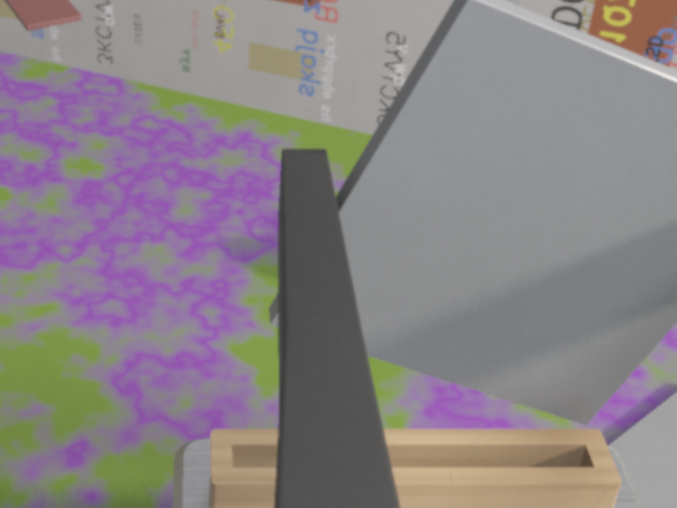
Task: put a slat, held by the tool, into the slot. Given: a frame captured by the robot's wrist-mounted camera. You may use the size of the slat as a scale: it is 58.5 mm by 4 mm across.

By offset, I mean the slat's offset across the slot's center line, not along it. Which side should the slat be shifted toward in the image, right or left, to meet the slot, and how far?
Left, 0.9 mm
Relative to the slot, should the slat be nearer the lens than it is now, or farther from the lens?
Nearer
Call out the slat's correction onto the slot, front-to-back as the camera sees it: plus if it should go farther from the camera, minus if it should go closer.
-7.2 mm
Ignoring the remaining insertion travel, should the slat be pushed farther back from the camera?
No.
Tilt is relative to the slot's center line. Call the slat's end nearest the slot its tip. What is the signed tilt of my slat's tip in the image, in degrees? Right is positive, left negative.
-22°
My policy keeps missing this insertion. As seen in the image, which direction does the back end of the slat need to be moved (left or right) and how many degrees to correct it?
Left, 22 degrees
